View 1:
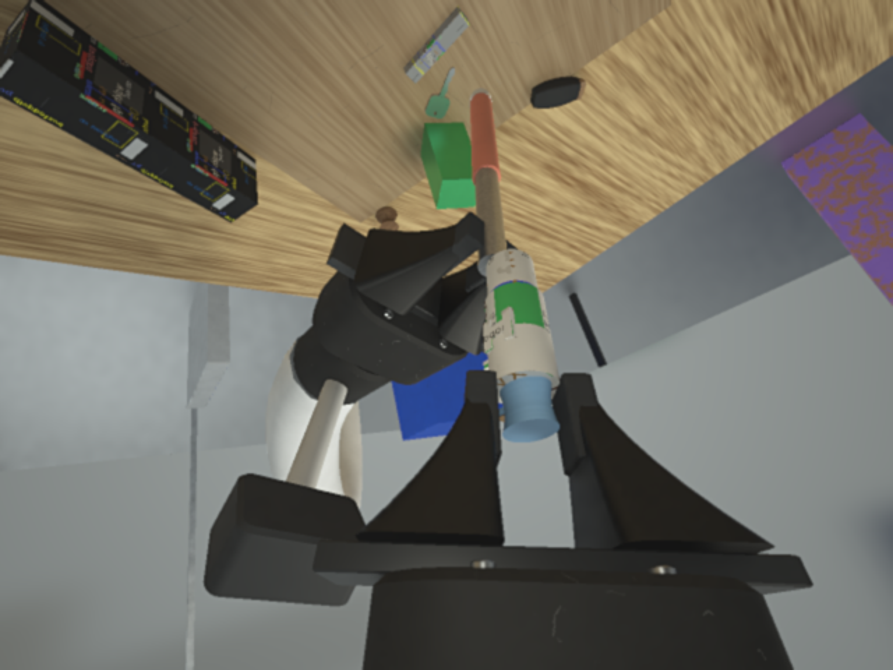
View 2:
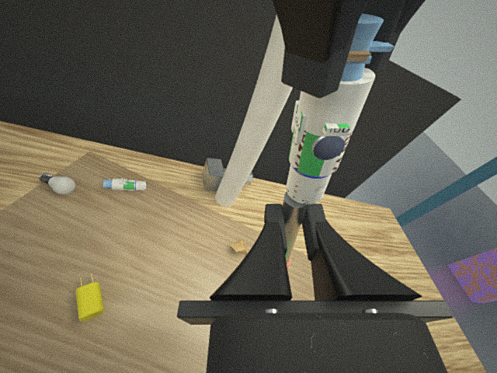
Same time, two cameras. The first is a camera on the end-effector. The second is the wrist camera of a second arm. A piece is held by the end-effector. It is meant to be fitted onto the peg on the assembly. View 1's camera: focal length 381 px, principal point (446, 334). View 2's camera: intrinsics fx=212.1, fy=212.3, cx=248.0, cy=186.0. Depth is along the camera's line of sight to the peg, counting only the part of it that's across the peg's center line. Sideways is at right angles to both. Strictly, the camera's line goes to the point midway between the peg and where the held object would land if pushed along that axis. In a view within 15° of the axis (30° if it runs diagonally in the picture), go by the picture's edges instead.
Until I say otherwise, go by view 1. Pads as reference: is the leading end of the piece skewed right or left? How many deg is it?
0.4 degrees left
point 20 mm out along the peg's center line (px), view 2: (303, 169)
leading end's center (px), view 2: (304, 190)
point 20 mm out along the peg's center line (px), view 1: (496, 300)
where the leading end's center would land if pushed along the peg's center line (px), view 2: (304, 191)
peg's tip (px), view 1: (493, 266)
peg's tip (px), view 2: (296, 198)
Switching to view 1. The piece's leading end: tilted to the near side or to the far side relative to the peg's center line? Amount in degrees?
0.2 degrees to the near side
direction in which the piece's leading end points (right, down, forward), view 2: [-0.01, 0.69, 0.72]
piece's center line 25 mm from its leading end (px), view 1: (515, 312)
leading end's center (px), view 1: (509, 267)
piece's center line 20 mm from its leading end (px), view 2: (312, 161)
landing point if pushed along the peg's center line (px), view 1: (509, 265)
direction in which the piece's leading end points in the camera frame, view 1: [0.02, -0.78, 0.63]
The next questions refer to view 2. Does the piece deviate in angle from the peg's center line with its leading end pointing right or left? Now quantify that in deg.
0.3 degrees left
